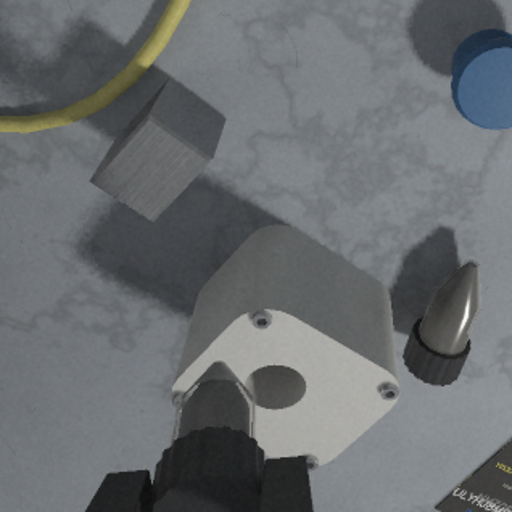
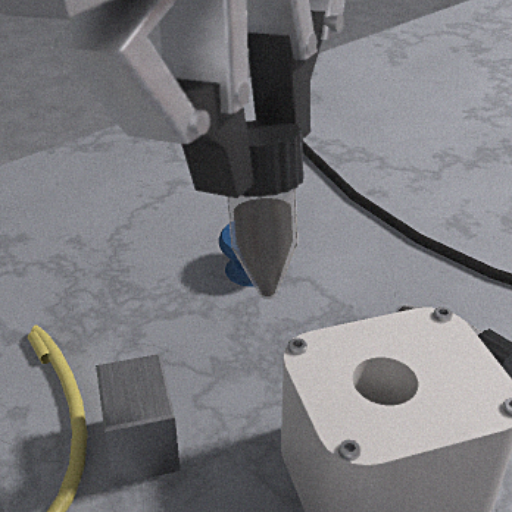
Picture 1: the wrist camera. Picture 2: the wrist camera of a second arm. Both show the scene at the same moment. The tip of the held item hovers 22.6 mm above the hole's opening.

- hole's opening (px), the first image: [275, 387]
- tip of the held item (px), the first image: [218, 368]
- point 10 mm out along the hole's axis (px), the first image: [272, 416]
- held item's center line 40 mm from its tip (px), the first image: [209, 504]
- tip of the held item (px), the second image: [268, 295]
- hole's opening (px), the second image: [385, 380]
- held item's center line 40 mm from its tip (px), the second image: [258, 149]
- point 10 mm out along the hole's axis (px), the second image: [389, 354]
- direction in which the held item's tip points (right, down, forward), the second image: [0.06, 0.90, 0.44]
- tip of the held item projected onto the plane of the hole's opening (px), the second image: [267, 357]
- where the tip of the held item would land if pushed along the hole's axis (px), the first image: [232, 304]

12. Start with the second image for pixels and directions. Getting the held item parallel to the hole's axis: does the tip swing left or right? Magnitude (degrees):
left, 5°

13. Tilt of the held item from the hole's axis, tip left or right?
right

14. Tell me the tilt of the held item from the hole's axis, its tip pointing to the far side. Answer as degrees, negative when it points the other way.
-10

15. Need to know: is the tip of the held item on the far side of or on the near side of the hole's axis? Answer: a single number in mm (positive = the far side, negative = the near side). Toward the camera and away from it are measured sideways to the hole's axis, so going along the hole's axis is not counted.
4.7

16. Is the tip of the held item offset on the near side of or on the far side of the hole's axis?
far side

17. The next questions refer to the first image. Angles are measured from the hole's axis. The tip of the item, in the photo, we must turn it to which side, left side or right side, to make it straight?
right

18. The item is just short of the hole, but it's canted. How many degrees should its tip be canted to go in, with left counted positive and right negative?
-5°
